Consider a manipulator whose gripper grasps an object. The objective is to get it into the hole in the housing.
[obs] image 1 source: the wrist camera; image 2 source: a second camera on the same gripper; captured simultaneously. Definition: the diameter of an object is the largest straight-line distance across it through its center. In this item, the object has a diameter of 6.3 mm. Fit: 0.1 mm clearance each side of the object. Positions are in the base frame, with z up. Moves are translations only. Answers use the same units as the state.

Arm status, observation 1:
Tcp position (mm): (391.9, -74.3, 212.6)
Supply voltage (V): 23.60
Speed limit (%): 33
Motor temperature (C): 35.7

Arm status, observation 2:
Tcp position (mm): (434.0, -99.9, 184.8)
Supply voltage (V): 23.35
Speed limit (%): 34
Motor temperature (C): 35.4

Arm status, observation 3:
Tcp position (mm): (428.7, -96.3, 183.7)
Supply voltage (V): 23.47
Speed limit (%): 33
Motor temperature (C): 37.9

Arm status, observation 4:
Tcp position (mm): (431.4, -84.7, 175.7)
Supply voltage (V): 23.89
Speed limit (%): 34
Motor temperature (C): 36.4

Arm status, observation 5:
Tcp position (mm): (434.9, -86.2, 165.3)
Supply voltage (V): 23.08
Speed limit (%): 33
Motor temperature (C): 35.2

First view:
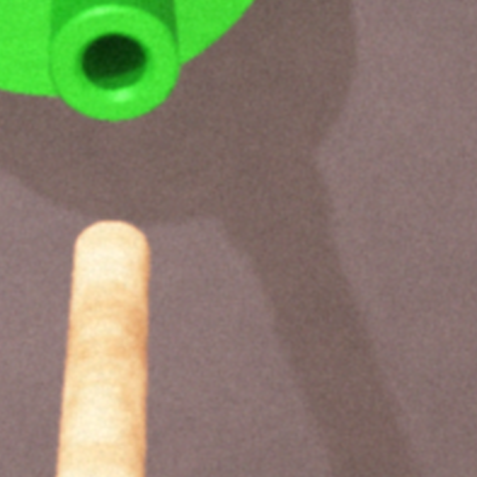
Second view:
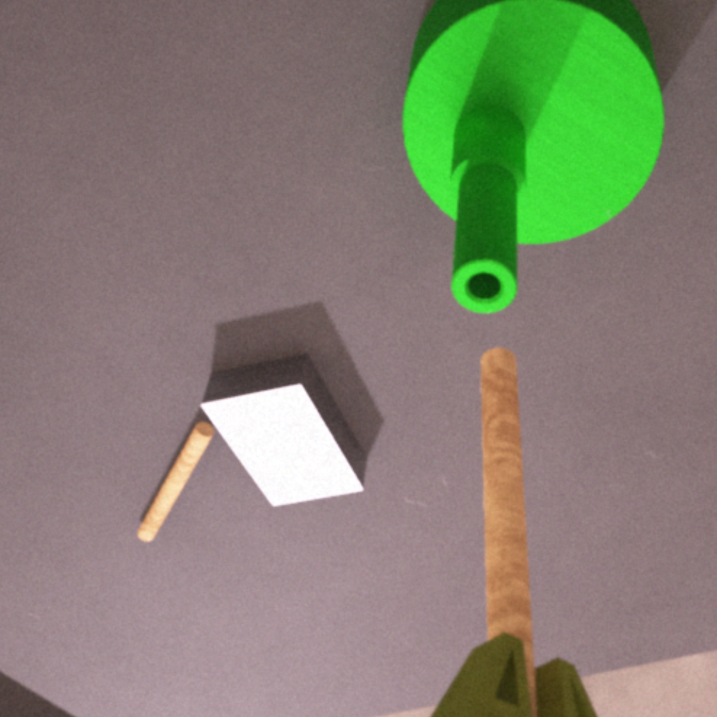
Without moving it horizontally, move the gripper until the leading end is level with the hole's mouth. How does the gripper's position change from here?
(0.0, 0.0, -24.4)

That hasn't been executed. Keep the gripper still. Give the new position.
(434.9, -86.2, 165.3)

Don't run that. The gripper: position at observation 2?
(434.0, -99.9, 184.8)
